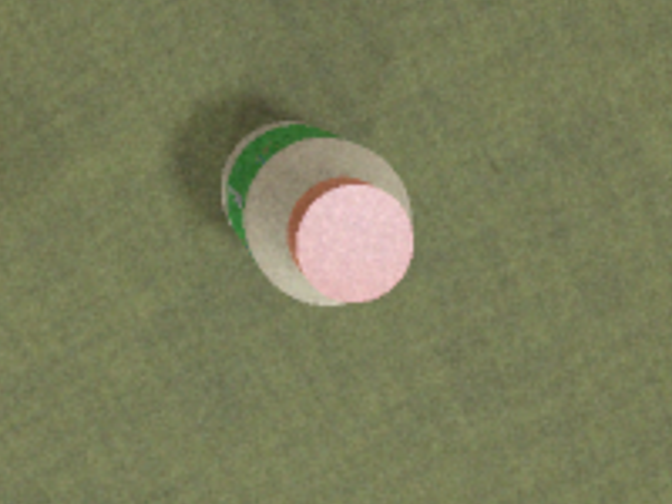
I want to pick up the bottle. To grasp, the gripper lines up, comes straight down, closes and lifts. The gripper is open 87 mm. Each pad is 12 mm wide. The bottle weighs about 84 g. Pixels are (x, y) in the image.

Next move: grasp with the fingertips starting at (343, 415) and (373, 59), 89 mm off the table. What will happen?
It's held firmly, and lifts cleanly.
